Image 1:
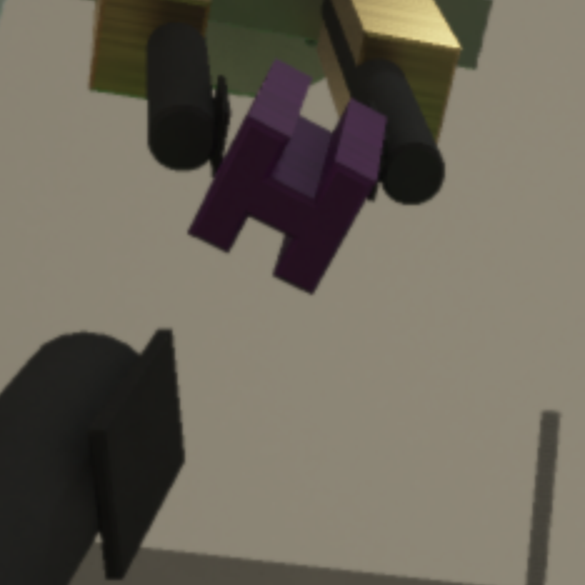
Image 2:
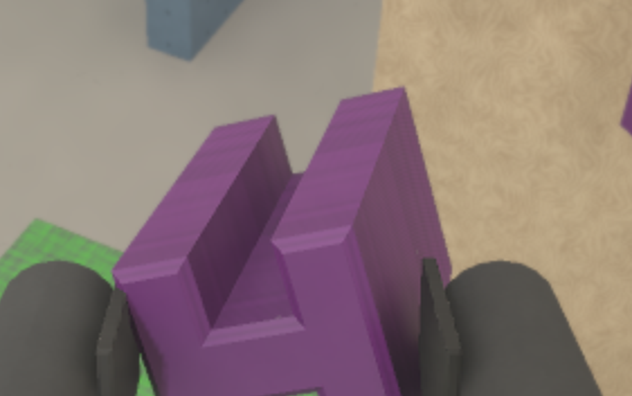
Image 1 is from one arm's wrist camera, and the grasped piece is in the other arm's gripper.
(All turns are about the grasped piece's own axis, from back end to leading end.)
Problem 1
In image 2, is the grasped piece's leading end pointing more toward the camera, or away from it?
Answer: away

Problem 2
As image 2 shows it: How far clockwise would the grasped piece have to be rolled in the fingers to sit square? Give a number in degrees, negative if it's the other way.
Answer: +16

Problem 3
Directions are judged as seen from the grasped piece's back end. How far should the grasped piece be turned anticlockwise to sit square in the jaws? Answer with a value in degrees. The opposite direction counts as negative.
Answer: -16

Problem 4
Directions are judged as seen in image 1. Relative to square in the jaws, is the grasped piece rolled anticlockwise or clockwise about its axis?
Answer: clockwise

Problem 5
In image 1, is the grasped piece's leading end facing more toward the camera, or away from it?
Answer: toward
